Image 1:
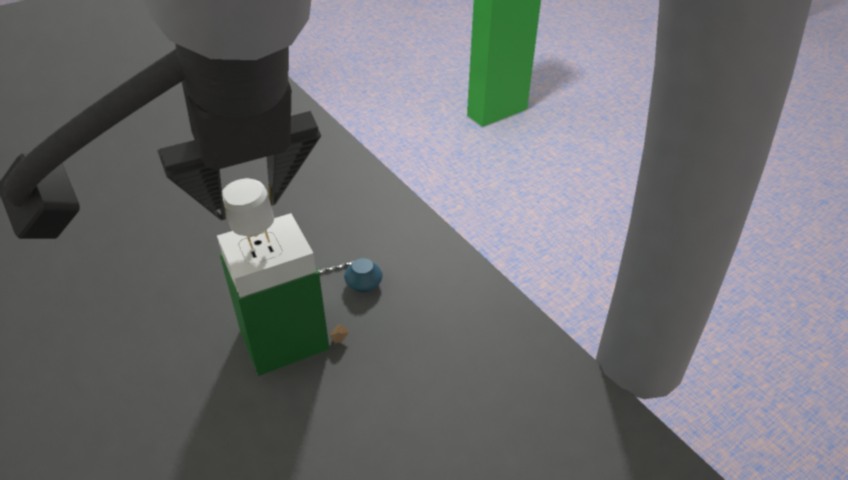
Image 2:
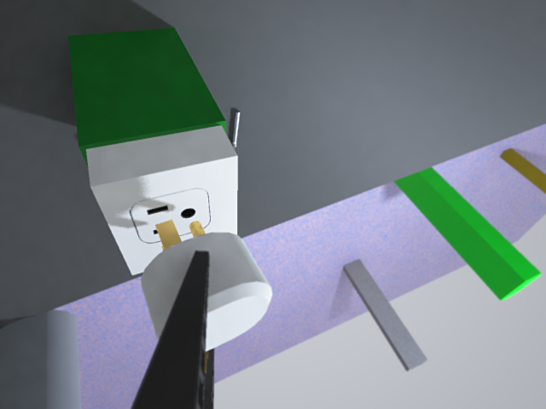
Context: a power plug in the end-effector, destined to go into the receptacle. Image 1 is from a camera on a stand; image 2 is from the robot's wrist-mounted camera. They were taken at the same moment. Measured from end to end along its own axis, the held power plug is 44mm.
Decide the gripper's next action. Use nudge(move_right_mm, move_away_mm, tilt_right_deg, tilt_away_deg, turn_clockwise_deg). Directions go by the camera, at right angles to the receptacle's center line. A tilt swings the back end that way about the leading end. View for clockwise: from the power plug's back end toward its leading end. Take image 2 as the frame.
nudge(-0.9, 0.3, -5, 4, 0)
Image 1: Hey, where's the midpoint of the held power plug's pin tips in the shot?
(258, 239)
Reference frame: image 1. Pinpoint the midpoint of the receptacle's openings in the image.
(260, 247)
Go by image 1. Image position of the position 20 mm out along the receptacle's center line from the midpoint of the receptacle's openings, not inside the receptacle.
(255, 227)
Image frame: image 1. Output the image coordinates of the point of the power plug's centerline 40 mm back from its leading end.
(243, 195)
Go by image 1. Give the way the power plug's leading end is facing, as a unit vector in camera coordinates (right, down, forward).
[0.09, 0.76, 0.64]
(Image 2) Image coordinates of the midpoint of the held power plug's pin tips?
(179, 229)
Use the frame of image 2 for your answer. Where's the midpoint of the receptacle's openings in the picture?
(173, 217)
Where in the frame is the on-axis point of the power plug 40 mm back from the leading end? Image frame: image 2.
(218, 316)
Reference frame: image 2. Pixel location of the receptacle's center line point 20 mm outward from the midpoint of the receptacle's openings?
(185, 257)
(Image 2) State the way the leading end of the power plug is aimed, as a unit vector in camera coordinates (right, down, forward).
[-0.48, -0.65, 0.60]
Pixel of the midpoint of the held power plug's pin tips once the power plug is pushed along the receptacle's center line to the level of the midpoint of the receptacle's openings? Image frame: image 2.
(175, 216)
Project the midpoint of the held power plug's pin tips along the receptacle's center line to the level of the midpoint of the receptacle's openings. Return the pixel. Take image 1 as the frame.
(259, 246)
